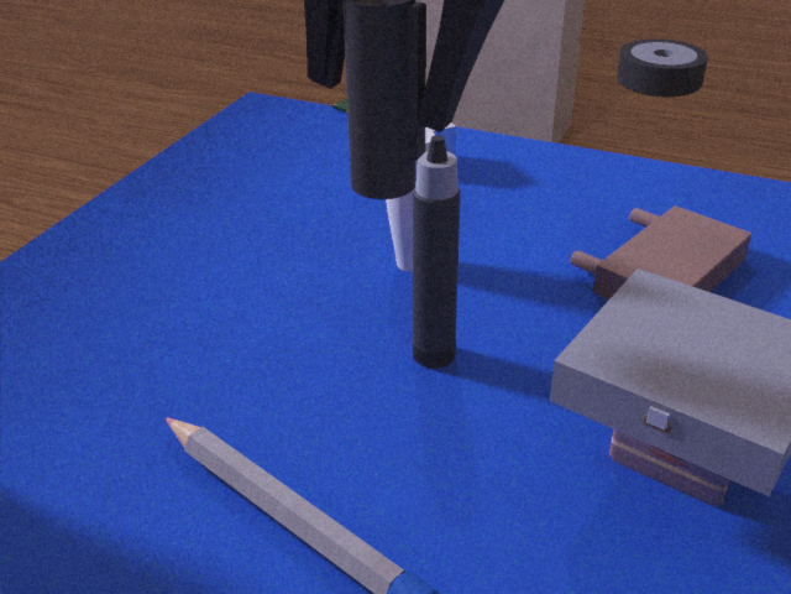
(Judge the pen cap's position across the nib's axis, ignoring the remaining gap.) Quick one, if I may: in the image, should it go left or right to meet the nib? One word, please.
right
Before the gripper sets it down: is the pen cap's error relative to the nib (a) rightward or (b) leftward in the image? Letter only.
b
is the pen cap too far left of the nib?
yes
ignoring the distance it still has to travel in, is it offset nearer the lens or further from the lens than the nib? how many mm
nearer the lens, 29.7 mm
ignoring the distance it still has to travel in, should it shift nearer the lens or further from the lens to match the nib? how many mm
further from the lens, 29.7 mm
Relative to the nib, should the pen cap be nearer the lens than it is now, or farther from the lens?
Farther
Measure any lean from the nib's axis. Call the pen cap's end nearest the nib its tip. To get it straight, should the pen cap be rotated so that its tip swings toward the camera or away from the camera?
Away from the camera
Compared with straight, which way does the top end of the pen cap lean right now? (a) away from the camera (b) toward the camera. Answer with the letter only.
a
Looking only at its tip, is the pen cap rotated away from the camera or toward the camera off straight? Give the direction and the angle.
Toward the camera, 2°
